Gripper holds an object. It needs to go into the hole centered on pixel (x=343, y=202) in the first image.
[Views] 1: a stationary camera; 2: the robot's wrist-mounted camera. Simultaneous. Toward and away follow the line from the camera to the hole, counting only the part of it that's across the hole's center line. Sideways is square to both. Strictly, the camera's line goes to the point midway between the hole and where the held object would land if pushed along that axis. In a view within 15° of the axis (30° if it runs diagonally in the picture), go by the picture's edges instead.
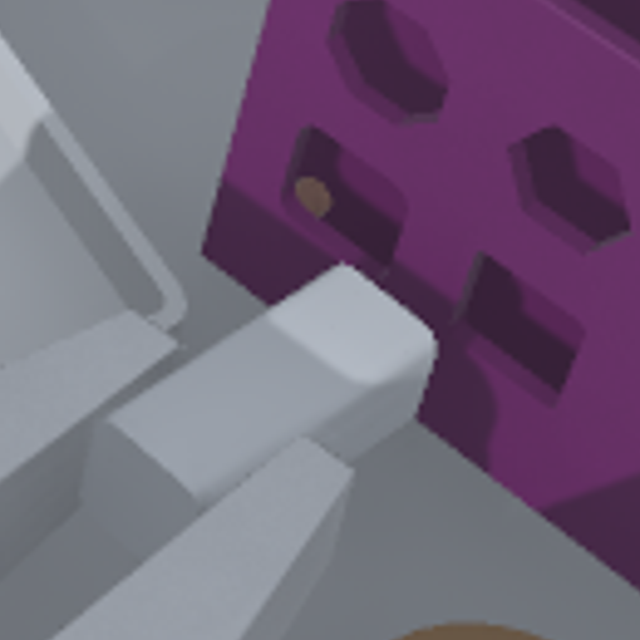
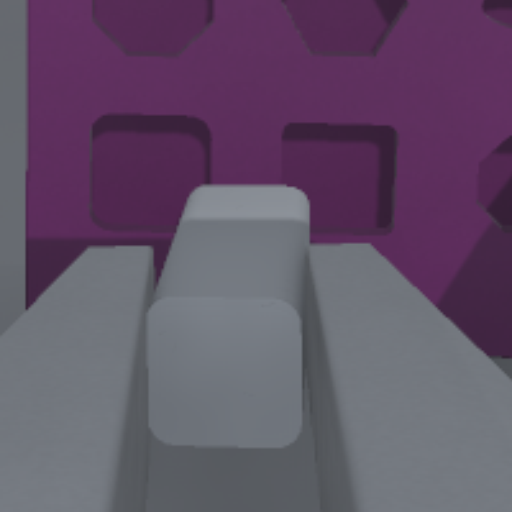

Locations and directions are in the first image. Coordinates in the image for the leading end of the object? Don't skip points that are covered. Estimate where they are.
[373, 342]
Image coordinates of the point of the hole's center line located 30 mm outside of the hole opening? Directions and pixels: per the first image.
[175, 333]
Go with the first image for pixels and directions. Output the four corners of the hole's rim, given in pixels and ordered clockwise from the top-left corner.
[302, 116], [413, 196], [382, 287], [275, 207]
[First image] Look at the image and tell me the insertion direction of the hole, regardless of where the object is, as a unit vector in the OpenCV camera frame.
[0.73, -0.43, 0.52]
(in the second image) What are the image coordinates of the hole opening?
[150, 173]
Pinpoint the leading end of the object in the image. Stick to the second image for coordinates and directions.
[248, 245]
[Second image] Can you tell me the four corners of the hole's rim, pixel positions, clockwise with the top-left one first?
[89, 113], [212, 116], [209, 234], [88, 230]
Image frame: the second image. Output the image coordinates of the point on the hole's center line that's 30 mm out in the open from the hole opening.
[131, 259]
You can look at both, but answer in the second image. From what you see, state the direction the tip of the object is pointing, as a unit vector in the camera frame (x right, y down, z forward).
[0.09, -0.11, 0.99]
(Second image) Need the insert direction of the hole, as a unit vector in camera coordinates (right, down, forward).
[0.03, -0.15, 0.99]
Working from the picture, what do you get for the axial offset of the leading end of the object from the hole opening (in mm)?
8.9 mm
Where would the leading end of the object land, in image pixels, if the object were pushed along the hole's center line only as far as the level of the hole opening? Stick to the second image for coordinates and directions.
[248, 220]
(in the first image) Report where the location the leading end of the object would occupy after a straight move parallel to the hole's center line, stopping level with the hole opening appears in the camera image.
[421, 303]
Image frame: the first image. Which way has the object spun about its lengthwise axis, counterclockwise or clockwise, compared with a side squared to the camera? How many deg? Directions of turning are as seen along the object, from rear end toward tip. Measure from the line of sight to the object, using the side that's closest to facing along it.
counterclockwise, 25 deg
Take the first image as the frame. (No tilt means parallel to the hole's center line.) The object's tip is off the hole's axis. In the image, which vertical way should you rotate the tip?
Up
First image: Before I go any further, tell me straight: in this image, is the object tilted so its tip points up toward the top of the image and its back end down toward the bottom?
No
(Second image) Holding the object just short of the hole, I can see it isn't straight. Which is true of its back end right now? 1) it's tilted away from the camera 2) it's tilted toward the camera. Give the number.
2
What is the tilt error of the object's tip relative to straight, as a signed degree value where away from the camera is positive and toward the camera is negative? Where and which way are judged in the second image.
+2°
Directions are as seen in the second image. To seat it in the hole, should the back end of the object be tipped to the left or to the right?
right
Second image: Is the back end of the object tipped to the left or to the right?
left
